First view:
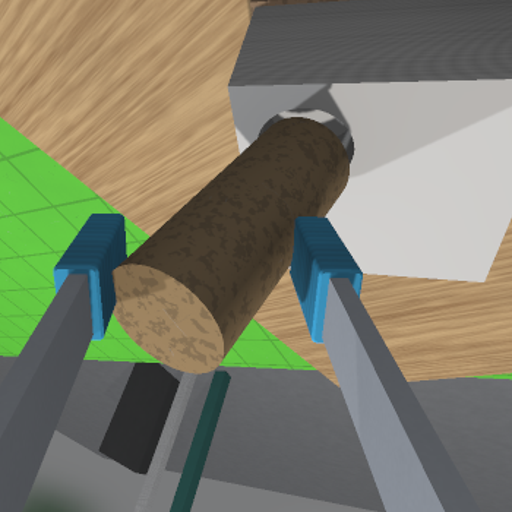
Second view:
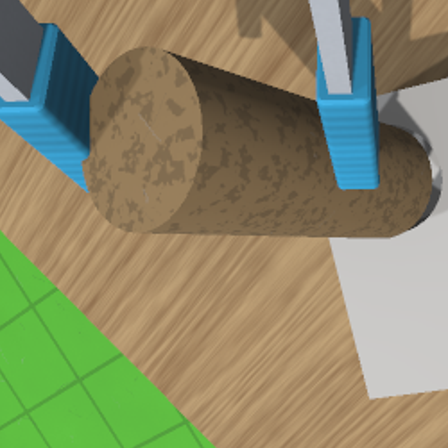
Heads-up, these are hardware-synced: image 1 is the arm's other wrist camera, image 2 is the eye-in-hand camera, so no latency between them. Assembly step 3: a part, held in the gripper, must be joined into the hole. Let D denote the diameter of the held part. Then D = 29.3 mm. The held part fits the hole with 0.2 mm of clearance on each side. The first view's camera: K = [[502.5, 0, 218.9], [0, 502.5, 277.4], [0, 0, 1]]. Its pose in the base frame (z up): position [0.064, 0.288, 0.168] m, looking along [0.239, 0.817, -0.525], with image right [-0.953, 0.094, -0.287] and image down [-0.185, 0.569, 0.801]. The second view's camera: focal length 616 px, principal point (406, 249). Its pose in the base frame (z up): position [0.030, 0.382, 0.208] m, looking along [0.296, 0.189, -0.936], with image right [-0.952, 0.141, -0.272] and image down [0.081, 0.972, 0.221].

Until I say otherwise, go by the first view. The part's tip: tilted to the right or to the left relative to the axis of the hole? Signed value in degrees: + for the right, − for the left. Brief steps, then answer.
Tip at (301, 164)
50 mm back along its center line: (218, 259)
If it were straight, that would be at (275, 304)
The difference has a component of 63.0 px to the left
At about 4.16 px/mm, that's 63.0 / 4.16 = 15.1 mm
Its rear end leans asin(15.1 / 50) = 18° that way, so its tip points to the right
So: 18
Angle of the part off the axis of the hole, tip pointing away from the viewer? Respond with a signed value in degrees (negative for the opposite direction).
12
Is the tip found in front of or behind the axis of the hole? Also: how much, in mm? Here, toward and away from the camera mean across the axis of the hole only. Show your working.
The first view: tip at (301, 164), hole at (304, 149)
The second view: tip at (382, 182), hole at (388, 180)
Let g be the gap along the axis, d the offset away from the first view's camera, and s the offset to the right in the first view
s ≈ 0.1 mm
In the first view it looks 4.5 mm out along the axis: 0.66 g + 0.76 d = 4.5
In the second view it looks 0.0 mm across the axis (down is positive): 0.93 d + 0.36 s = 0.0
Solving: g = 6.9 mm, d = 0.0 mm
So: 0.0 mm
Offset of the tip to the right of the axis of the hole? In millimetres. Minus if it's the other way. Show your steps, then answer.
Tip at (301, 164), hole at (304, 149)
Gap along the axis ≈ 6.8 mm
Pushed straight in, it lands at (304, 149)
Its miss has a component of 0.3 px to the right
Scale that way ≈ 3.29 px/mm
Offset = 0.3 / 3.29 = 0.1 mm
So: 0.1
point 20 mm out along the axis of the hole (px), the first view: (295, 196)
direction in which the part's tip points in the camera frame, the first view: [0.50, -0.59, 0.64]
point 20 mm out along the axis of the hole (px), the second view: (368, 188)
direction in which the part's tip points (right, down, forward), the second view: [0.50, 0.00, 0.87]
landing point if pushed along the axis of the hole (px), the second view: (388, 180)
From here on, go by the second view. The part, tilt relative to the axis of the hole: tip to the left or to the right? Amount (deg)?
18° right
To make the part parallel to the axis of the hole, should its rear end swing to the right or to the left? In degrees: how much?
18° right
